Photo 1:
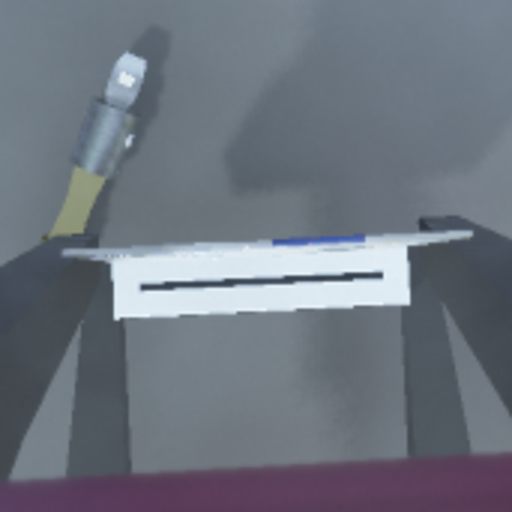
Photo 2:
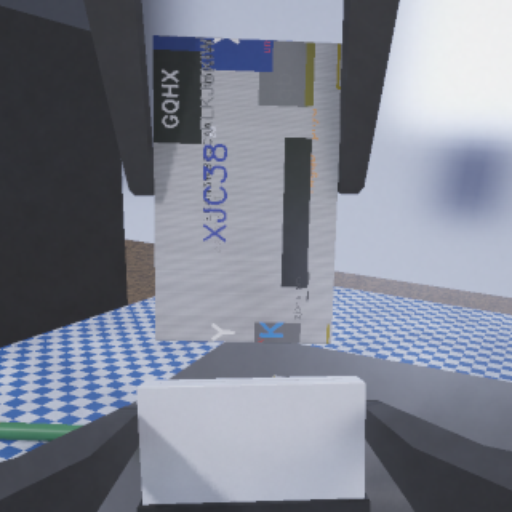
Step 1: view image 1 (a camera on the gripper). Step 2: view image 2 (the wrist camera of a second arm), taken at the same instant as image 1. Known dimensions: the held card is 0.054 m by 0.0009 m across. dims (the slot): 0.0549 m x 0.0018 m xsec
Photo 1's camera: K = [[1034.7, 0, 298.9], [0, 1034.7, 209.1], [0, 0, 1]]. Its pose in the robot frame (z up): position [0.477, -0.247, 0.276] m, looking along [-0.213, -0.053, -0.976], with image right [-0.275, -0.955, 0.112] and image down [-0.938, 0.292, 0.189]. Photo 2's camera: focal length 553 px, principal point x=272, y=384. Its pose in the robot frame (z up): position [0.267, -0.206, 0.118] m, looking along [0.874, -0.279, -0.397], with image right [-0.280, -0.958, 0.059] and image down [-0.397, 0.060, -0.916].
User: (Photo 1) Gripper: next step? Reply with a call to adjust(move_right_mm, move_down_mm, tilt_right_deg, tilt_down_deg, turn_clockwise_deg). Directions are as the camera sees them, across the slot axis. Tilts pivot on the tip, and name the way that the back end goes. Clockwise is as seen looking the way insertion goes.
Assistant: adjust(2.4, 5.8, -2, 0, 0)
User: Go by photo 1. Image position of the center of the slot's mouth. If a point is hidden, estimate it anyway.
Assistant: x=261, y=281
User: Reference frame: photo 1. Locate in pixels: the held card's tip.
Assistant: x=250, y=254
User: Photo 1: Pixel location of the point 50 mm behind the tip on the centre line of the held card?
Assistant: x=259, y=249
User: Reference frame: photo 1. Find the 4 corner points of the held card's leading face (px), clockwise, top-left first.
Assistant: x=129, y=258, x=369, y=246, x=369, y=250, x=129, y=262
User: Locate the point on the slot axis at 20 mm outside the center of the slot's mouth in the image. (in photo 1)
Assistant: x=261, y=281
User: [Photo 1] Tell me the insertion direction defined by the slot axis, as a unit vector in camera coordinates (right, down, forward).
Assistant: [-0.04, 0.06, 1.00]
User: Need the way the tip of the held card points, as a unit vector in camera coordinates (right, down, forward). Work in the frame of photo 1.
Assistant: [-0.08, 0.06, 1.00]
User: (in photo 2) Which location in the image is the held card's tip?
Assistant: x=244, y=342
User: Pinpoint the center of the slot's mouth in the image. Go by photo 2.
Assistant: x=251, y=380
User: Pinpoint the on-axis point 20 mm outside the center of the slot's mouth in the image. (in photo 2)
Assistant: x=250, y=314
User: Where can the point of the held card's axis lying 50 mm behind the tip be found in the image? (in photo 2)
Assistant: x=246, y=172
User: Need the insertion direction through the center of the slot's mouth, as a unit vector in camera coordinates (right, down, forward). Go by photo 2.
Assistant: [0.02, 0.99, 0.16]
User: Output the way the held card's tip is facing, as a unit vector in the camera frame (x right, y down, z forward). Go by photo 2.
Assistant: [-0.02, 0.99, 0.16]
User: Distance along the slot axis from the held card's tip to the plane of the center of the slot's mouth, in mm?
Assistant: 11.2 mm
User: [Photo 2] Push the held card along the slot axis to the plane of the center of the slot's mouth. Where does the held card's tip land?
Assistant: x=244, y=378
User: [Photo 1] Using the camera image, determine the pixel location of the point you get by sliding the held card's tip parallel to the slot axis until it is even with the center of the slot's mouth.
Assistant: x=251, y=255
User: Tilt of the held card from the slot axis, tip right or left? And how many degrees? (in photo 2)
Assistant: Left, 2 deg
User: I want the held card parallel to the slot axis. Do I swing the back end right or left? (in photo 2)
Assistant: Left
